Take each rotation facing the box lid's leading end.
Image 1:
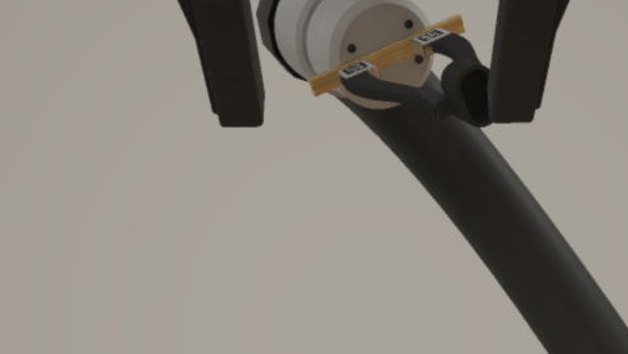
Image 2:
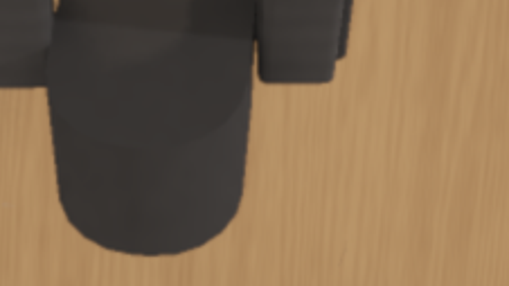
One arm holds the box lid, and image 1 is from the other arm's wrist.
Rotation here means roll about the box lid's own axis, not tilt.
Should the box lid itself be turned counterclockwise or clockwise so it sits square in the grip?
clockwise
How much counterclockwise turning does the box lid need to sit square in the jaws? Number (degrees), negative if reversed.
-7
